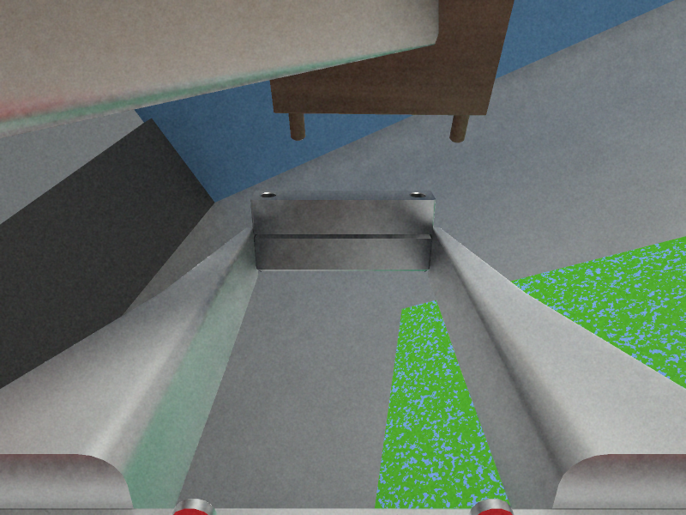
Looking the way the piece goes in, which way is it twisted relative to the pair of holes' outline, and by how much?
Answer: Clockwise, 2°
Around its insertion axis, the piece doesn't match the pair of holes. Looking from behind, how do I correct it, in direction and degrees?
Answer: Counter-clockwise by 2°
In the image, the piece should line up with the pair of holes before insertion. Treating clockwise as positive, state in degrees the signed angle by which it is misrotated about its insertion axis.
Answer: +2°
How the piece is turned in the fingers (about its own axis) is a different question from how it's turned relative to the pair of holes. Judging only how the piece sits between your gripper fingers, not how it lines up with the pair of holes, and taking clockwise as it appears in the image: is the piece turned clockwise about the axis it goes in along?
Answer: Yes
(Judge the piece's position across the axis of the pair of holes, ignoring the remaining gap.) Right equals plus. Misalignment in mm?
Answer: 9.7 mm
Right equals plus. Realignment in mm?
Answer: -9.7 mm
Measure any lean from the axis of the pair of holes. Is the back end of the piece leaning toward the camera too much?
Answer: Yes
